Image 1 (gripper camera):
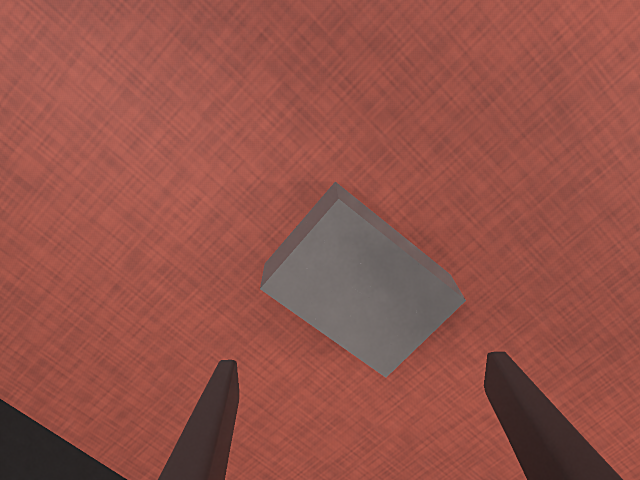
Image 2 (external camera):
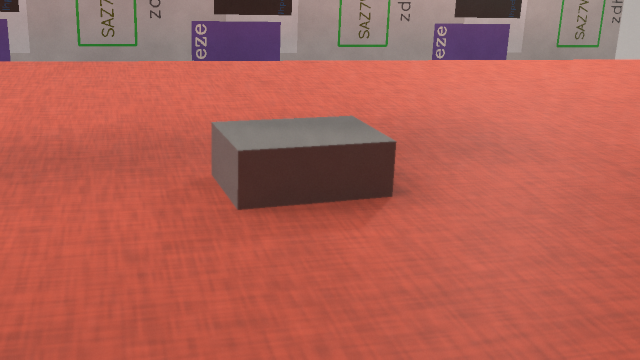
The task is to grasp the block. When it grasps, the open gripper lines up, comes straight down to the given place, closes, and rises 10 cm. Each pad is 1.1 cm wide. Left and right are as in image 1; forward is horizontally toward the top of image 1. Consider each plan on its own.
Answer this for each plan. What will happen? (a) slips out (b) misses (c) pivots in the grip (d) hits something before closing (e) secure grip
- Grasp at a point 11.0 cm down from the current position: b
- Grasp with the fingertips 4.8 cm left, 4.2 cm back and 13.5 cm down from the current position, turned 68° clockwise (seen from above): b
